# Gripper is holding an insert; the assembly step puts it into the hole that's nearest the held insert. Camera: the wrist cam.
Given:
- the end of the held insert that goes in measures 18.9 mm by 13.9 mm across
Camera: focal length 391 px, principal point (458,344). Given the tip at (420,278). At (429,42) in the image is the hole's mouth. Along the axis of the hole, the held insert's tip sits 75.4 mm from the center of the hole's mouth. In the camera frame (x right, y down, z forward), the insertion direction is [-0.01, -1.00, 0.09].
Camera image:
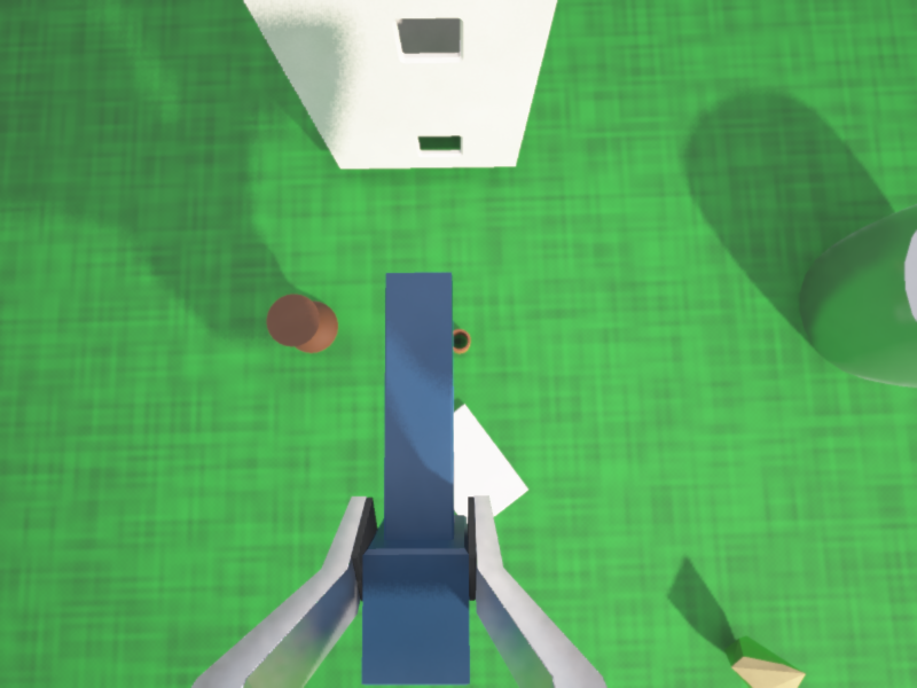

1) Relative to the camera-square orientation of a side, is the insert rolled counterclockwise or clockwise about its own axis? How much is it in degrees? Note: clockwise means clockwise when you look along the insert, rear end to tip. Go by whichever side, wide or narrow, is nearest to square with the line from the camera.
Counterclockwise, 6 degrees

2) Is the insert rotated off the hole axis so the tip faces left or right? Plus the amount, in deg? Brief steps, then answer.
Tip at (420,278)
50 mm back along its center line: (421,448)
If it were straight, that would be at (421,448)
The difference has a component of 0.0 px left
At about 3.48 px/mm, that's 0.0 / 3.48 = 0.0 mm
Its rear end leans asin(0.0 / 50) = 0° that way
=> 0 degrees

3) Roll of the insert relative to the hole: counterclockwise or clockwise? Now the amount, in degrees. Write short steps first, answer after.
Across its tip, its midline runs from (389,279) to (452,278)
Matched to the hole, that would run from (389,279) to (452,278)
So it's rolled about 0°
=> 0 degrees

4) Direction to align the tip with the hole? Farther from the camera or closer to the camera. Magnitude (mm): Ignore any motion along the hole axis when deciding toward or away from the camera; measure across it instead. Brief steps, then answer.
Tip at (420,278), hole at (429,42)
Gap along the axis ≈ 75.4 mm
Pushed straight in, it lands at (420,45)
Its miss has a component of 4.2 px farther from the camera
Scale that way ≈ 2.69 px/mm
Offset = 4.2 / 2.69 = 1.6 mm
=> Closer, 1.6 mm

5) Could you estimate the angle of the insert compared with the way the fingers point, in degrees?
58 degrees

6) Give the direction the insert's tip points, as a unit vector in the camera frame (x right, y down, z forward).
[-0.01, -1.00, 0.09]
